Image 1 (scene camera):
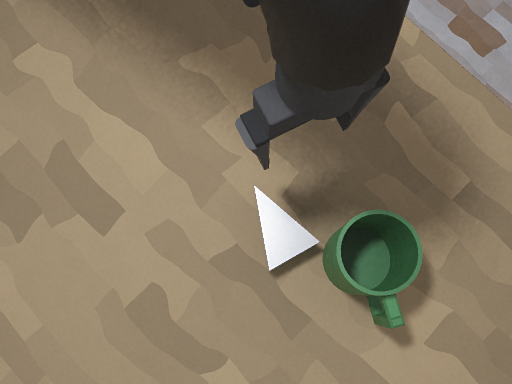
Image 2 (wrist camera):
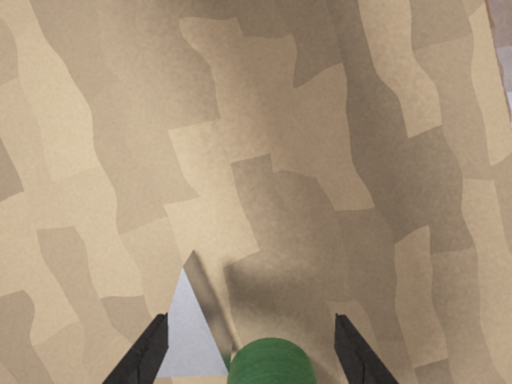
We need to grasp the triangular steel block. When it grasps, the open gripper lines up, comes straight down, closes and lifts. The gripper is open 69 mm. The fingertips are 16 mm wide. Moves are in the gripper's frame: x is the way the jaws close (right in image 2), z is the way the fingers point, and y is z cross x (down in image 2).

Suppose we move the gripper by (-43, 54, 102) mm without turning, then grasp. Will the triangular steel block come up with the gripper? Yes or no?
Yes

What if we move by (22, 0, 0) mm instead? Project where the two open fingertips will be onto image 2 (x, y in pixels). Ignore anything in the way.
(222, 330) and (388, 330)

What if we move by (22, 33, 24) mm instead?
(227, 365) and (365, 366)

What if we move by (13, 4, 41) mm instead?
(212, 295) and (340, 296)

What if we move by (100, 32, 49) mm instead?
(366, 337) and (485, 338)

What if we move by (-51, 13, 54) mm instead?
(103, 301) and (223, 301)

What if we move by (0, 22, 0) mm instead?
(169, 379) and (332, 380)

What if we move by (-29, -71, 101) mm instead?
(160, 155) and (260, 156)
